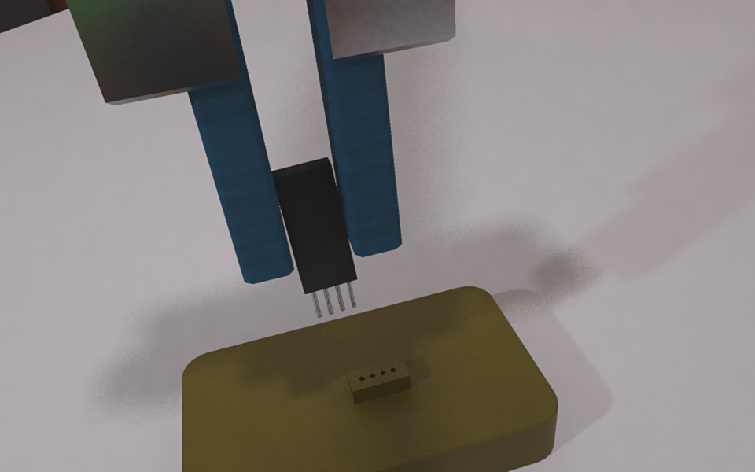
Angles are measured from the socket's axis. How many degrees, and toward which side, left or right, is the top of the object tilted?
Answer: 3 degrees, left

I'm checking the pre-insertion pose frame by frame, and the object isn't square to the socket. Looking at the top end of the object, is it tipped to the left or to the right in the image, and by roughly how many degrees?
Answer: To the left, about 3°

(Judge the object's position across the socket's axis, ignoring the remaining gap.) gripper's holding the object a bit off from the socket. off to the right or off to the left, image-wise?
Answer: to the left

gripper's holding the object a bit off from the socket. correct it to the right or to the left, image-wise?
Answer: to the right

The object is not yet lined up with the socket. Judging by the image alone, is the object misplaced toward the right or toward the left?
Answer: Toward the left

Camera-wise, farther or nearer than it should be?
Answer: Nearer

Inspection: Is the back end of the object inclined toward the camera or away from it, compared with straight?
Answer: The back end is inclined 8° away from the camera.

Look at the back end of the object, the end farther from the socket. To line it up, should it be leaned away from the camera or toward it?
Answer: Toward it
